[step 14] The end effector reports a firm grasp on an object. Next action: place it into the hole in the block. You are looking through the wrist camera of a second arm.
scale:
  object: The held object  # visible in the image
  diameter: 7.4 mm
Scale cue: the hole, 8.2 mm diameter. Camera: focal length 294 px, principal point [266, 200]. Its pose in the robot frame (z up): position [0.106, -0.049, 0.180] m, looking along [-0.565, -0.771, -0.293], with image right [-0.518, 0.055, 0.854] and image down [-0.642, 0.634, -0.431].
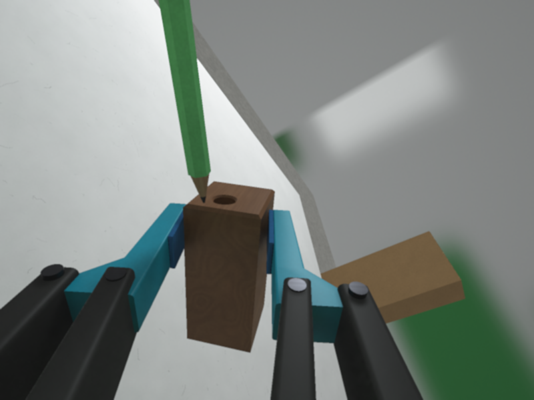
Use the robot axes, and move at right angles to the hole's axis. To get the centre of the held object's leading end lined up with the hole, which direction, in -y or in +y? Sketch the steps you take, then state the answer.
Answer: Move right ≈ 7.2 mm, along [-0.62, -0.07, 0.78]
Move away from the camera ≈ 6.2 mm, along [-0.18, -0.95, -0.23]
y: 7.2 × -0.07 + 6.2 × -0.95 = -6.4 mm
Answer: -y

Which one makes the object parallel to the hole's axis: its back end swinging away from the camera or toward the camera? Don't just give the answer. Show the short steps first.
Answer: If it were straight, the object would be seen about 67° from end-on
It's seen about 60° from end-on
Its back end leans 67 - 60 = 7° toward the camera, so its leading end points away from the camera
Answer: away

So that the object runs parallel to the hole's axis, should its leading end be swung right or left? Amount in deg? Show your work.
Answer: Leading end at [204, 202]
50 mm back along its center line: [179, 37]
If it were straight, that would be at [203, 38]
The difference has a component of 22.3 px left
At about 3.84 px/mm, that's 22.3 / 3.84 = 5.8 mm
Its back end leans asin(5.8 / 50) = 7° that way, so its leading end points right
Answer: 7° left

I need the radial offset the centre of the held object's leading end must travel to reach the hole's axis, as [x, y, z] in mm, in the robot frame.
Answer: [-5.6, -6.4, 4.2]

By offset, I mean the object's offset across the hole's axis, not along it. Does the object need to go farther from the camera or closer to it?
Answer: Farther from the camera, by 6.2 mm.

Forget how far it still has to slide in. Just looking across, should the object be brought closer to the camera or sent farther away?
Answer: farther away

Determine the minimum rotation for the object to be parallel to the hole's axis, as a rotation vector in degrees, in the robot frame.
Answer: [3, -6, -7]

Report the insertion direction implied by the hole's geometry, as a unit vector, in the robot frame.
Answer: [-0.77, 0.29, -0.58]

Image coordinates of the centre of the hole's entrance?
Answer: [224, 199]

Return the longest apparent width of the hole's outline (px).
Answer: 22

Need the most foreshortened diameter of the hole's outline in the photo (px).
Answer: 8

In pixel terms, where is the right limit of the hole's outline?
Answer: [235, 199]

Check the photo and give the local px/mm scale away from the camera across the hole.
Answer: 1.0

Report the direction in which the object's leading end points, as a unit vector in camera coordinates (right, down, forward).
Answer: [0.02, 0.86, 0.51]

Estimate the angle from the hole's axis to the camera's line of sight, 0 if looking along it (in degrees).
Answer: 67

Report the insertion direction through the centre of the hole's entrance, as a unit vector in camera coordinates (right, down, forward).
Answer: [-0.08, 0.92, 0.38]

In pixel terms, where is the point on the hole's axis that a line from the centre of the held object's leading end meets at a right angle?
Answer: [224, 196]

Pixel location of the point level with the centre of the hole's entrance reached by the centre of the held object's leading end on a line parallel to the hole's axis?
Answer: [204, 206]
